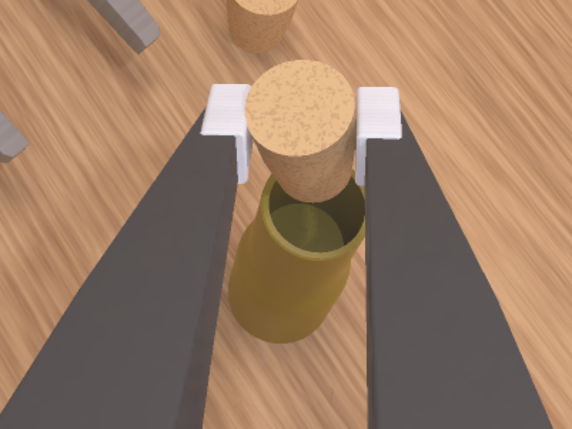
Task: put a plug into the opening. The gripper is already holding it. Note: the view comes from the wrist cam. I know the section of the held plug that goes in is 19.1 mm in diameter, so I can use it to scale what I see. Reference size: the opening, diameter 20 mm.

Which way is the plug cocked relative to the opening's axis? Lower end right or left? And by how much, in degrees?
right, 15 degrees

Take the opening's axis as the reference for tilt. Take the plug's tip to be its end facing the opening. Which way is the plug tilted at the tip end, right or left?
Right

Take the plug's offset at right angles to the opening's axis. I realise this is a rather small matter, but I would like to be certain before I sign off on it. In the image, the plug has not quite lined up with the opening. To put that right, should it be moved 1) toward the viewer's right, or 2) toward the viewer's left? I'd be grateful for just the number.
1

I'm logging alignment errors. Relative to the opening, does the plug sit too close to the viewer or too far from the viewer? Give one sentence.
It sits too far from the viewer.

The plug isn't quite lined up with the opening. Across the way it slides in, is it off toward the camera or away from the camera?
away

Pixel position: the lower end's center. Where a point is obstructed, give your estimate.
(314, 167)

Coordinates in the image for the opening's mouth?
(317, 205)

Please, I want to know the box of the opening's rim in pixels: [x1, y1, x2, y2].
[268, 160, 365, 252]

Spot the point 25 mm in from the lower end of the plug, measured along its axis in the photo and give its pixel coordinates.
(299, 108)

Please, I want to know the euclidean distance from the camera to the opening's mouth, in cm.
20.0 cm

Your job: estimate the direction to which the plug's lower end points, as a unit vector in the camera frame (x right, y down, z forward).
[0.08, 0.48, 0.87]

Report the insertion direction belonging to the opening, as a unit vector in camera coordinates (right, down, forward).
[-0.17, 0.43, 0.89]

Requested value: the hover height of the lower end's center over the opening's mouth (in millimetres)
2.2 mm

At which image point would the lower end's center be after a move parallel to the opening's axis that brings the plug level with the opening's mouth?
(312, 171)

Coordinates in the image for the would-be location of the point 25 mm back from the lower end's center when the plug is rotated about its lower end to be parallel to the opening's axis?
(334, 115)
